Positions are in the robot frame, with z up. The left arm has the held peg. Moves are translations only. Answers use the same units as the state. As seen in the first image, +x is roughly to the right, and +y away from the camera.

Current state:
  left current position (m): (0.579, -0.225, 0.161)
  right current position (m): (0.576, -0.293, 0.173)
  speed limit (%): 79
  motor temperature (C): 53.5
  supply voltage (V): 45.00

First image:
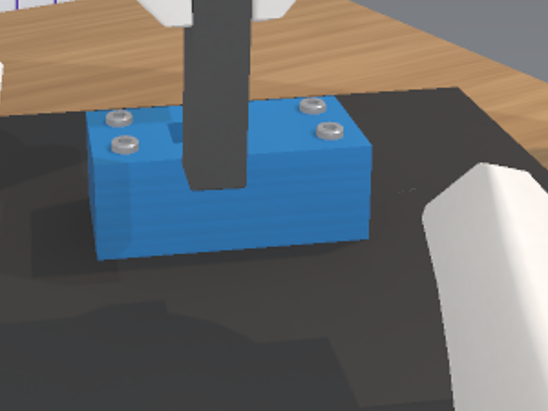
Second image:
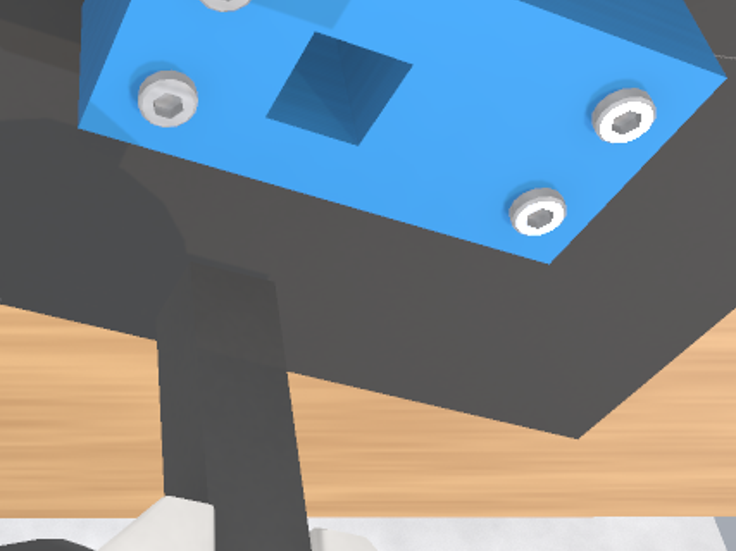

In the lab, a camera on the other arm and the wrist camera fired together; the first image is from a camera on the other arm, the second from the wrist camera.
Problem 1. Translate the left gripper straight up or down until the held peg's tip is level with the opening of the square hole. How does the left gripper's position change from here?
(0.000, 0.000, -0.002)
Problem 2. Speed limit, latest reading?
79%
